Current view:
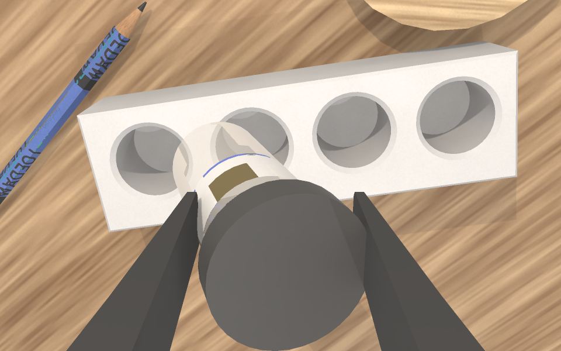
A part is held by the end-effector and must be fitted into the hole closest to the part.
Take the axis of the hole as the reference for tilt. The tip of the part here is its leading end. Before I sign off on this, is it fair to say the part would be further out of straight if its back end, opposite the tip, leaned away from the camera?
No

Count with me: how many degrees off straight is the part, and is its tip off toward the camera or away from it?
4.5 degrees, away from the camera.

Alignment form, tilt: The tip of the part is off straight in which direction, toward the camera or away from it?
The tip is off straight by 4.5° away from the camera.

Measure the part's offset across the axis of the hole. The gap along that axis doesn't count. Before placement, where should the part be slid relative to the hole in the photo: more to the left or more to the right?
It should be slid more to the right.

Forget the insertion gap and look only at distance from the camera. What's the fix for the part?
Move it away from the camera.

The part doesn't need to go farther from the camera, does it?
Yes, it does.

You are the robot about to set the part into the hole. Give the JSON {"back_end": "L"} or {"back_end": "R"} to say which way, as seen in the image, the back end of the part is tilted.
{"back_end": "R"}
